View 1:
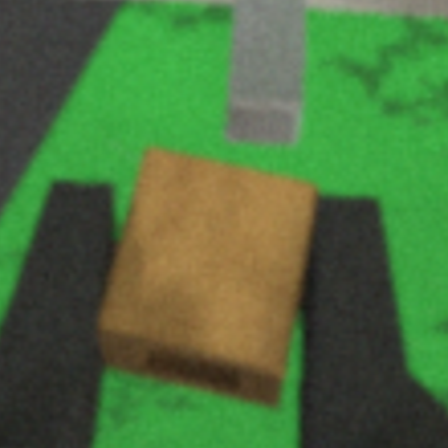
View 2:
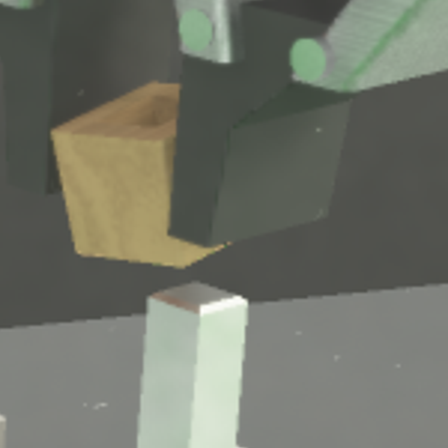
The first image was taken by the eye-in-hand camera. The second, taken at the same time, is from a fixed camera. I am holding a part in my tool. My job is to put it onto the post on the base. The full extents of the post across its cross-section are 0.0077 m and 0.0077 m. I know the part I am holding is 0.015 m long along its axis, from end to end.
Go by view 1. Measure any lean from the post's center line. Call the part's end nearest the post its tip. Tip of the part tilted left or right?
Right
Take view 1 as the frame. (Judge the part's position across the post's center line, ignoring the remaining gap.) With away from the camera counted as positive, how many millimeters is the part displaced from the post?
0.9 mm
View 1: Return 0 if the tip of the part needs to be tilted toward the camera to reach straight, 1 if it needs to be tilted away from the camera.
1
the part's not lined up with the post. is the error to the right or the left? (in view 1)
to the left
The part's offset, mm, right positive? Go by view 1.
-2.7 mm
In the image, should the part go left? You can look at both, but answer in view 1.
No
